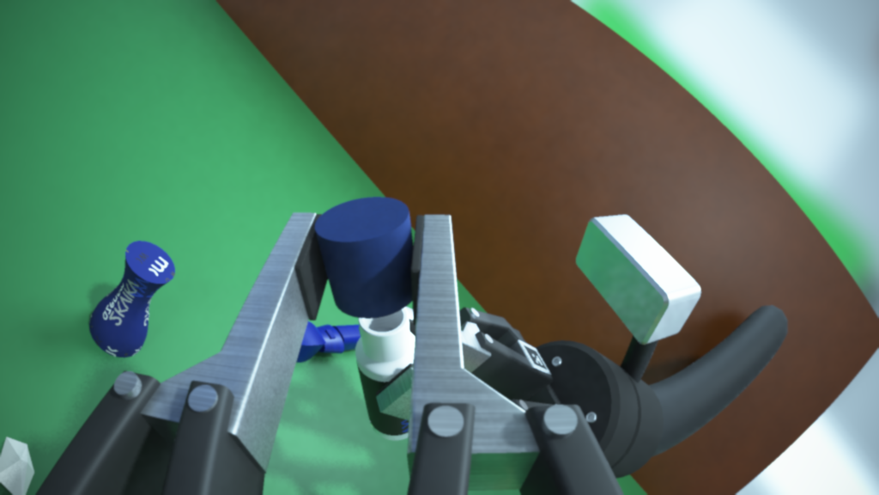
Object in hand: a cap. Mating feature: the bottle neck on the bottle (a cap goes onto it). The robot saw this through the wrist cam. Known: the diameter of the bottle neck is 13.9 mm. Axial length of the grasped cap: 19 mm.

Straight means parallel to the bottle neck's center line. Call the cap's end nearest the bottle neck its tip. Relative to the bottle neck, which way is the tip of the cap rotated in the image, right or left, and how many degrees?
Right, 4 degrees

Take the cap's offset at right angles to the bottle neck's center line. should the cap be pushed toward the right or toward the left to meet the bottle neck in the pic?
toward the right

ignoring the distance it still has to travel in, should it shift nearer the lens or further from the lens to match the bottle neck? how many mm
further from the lens, 8.1 mm

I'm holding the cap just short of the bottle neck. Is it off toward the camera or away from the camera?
It's off toward the camera.

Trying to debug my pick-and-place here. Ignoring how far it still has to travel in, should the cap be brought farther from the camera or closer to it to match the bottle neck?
Farther

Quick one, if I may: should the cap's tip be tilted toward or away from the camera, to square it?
Away

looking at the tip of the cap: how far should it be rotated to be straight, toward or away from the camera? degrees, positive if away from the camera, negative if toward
+8°
